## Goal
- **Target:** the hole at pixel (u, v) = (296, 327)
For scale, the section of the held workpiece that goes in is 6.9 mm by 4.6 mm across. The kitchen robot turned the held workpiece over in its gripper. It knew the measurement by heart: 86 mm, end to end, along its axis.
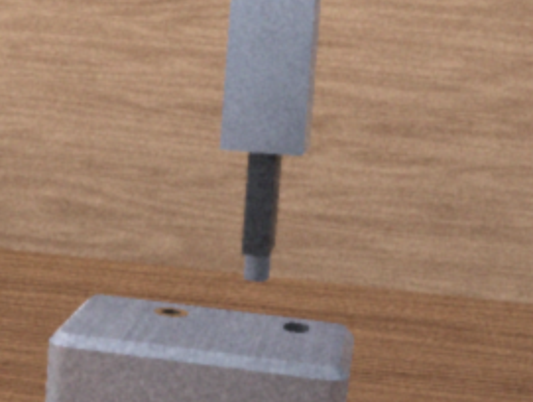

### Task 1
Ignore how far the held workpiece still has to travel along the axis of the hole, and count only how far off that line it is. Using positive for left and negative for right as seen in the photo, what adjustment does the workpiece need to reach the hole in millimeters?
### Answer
-8.5 mm
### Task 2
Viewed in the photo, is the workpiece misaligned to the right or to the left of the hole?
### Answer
Left
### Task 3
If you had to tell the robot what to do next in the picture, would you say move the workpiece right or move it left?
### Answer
I'd say move it right.
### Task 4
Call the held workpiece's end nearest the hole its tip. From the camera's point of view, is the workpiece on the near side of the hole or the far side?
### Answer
The near side.
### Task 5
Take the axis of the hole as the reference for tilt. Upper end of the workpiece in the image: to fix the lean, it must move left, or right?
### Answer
right
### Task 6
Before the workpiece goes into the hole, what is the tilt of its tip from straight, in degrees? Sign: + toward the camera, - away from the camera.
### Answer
+2.9°
